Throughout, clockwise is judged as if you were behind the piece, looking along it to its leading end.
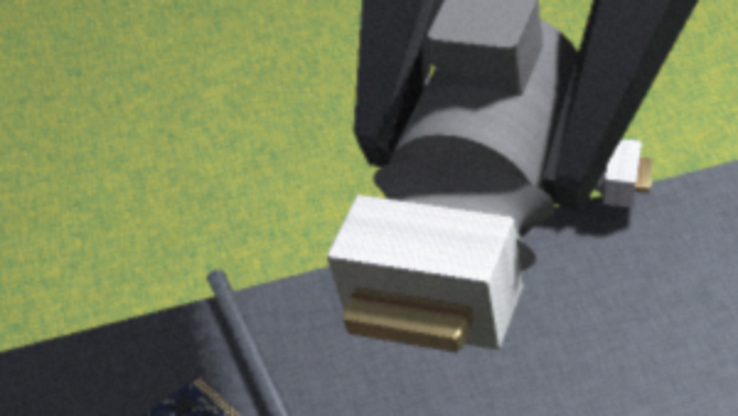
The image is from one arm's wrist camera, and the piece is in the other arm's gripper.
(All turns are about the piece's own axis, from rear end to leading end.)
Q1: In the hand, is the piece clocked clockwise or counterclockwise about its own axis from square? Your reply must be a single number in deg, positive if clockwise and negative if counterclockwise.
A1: +5.3

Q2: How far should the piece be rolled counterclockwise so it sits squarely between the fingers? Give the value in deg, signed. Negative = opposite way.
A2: +5.3
